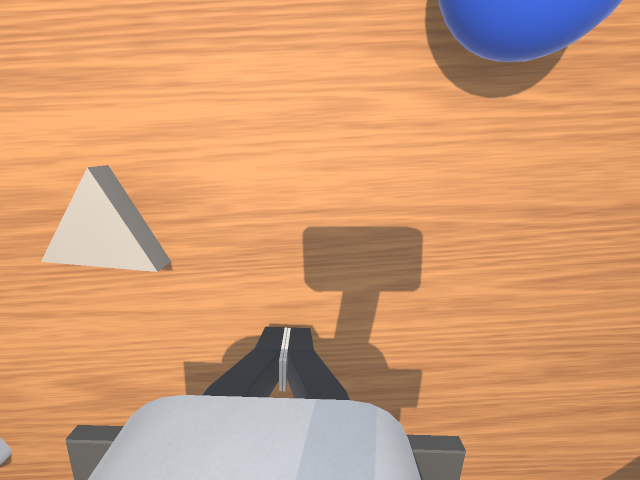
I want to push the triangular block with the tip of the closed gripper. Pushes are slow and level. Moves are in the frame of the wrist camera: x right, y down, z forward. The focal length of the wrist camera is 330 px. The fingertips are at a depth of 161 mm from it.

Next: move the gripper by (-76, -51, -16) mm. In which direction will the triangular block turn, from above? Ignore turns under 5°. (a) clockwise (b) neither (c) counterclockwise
b

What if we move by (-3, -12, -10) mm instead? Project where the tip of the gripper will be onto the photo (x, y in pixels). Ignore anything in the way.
(278, 321)
